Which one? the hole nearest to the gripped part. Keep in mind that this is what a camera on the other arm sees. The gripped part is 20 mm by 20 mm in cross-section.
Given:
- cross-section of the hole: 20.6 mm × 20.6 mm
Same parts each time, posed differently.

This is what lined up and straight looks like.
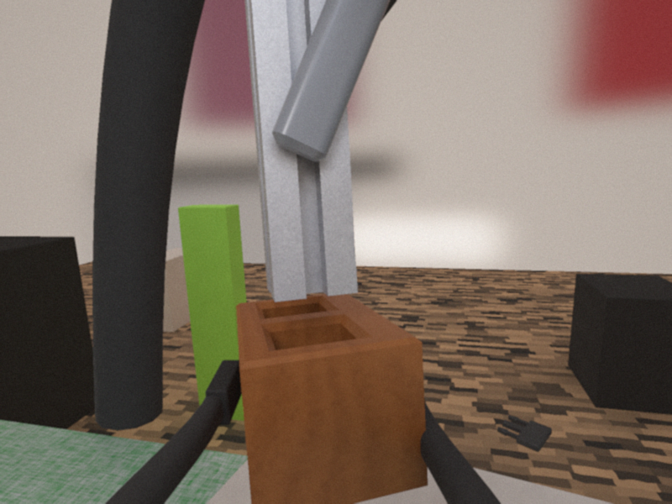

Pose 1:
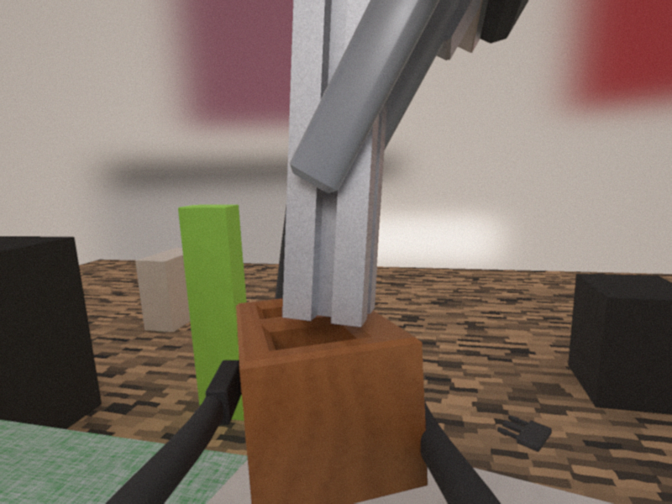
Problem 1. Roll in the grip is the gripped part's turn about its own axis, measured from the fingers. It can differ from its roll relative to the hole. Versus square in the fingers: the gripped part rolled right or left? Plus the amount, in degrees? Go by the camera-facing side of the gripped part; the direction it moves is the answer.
0 deg
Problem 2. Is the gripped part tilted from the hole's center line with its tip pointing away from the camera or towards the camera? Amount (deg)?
Away, 2 deg
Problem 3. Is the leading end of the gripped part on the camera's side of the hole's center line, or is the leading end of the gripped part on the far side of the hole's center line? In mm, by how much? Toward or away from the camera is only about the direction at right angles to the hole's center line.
Far side, 2.3 mm
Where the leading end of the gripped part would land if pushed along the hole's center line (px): (332, 326)
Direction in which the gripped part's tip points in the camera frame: [-0.05, 0.99, 0.12]
